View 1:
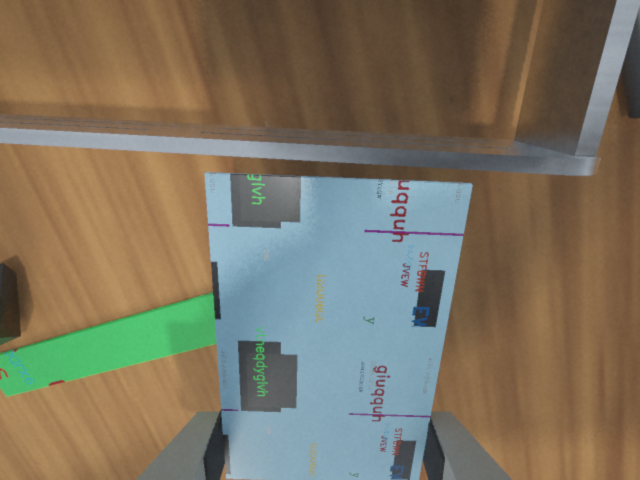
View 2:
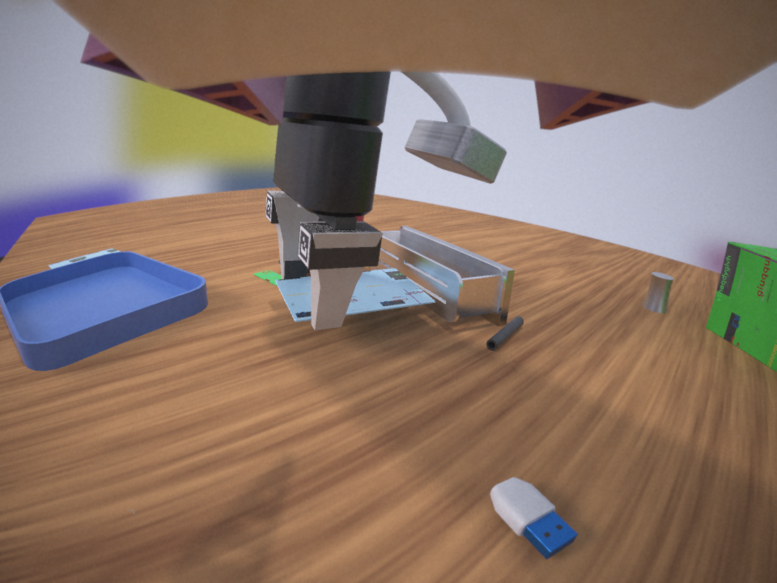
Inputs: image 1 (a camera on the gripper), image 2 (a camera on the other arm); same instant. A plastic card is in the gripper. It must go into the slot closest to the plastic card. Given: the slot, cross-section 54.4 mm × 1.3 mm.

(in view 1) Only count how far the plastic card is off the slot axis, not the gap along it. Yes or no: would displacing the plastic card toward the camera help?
No
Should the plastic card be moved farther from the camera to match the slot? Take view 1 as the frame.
Yes
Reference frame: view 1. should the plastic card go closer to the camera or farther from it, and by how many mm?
farther from the camera, 3 mm
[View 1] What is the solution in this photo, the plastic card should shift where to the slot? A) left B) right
B
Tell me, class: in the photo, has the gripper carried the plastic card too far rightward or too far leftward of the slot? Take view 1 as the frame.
It has carried it too far leftward.
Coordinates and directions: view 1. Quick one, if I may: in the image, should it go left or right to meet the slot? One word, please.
right
